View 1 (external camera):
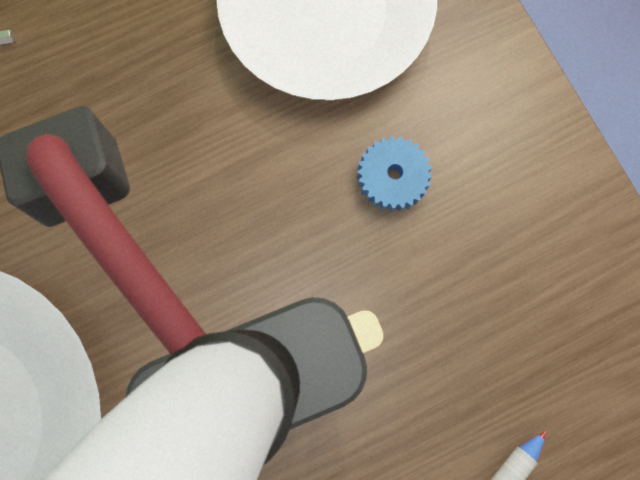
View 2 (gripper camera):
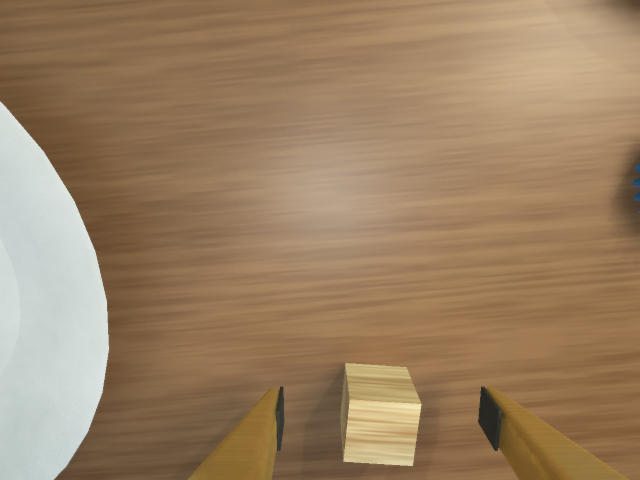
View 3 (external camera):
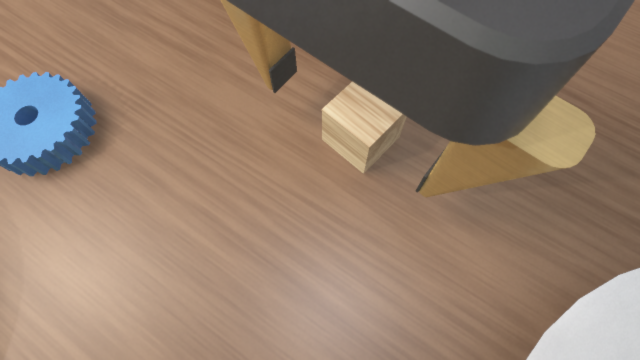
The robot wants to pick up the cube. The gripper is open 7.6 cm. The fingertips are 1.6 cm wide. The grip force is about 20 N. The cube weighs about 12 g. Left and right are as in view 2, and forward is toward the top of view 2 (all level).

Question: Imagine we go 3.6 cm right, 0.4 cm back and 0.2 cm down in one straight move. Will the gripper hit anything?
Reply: Yes.
